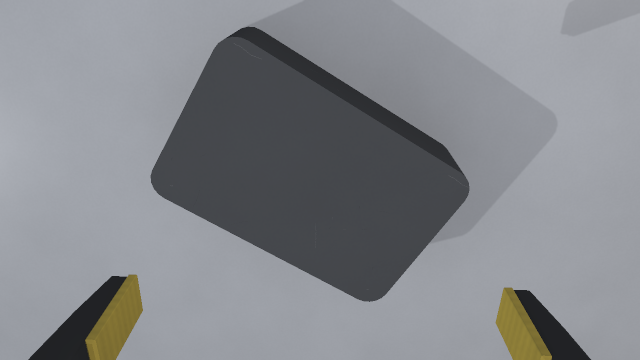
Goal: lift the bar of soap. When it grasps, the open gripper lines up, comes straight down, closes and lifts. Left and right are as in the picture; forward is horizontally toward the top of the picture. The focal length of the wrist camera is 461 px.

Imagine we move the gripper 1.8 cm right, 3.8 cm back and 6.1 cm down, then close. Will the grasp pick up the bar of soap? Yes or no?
No

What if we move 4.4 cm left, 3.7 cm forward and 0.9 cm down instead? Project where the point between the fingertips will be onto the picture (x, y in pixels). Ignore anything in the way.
(87, 107)

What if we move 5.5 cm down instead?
(323, 184)

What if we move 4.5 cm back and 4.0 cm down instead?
(322, 331)

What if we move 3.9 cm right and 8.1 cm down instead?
(432, 156)

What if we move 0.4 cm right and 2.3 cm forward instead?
(338, 196)

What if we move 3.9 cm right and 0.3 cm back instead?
(511, 312)

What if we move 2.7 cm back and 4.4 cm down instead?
(322, 276)
